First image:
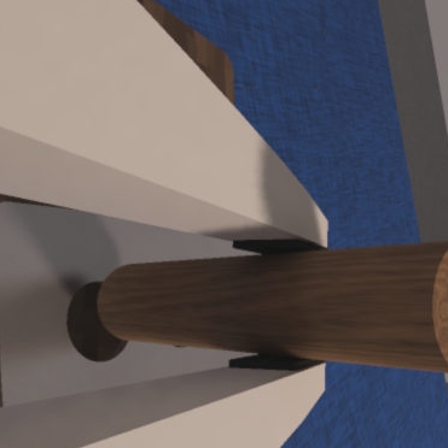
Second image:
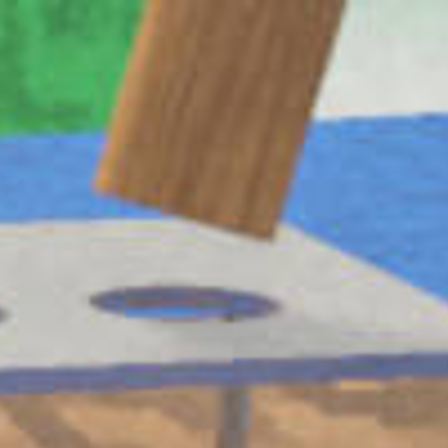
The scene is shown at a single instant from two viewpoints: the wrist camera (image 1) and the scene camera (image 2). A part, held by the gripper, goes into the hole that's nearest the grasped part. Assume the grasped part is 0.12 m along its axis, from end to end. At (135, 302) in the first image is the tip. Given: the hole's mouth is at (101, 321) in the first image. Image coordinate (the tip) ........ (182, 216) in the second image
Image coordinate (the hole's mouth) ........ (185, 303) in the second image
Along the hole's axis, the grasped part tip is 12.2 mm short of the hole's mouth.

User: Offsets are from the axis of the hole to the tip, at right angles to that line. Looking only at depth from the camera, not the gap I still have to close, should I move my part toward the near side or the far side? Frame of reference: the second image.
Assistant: Toward the far side.

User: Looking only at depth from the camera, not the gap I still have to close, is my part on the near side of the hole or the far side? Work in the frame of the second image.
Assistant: It's on the near side.

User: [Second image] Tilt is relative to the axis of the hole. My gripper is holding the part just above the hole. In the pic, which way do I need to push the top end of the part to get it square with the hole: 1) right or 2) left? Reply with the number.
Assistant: 2

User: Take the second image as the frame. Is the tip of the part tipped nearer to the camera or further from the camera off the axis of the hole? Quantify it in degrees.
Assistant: Nearer, 11 degrees

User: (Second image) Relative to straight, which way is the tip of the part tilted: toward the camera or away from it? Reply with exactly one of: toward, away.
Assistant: toward
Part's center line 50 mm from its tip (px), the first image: (232, 303)
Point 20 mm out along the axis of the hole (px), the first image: (149, 315)
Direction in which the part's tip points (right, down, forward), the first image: [-0.76, 0.05, 0.65]
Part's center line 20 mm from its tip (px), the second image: (229, 63)
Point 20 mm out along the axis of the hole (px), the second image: (193, 149)
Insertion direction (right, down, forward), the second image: [-0.01, 0.92, 0.39]
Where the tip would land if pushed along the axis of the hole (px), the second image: (177, 311)
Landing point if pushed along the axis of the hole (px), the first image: (107, 305)

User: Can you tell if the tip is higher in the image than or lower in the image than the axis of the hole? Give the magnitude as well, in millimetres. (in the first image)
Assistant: Higher, 4.7 mm

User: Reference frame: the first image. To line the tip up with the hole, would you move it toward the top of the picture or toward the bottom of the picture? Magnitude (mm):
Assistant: Down, 4.7 mm

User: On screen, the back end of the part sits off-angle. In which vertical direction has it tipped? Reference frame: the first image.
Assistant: Down
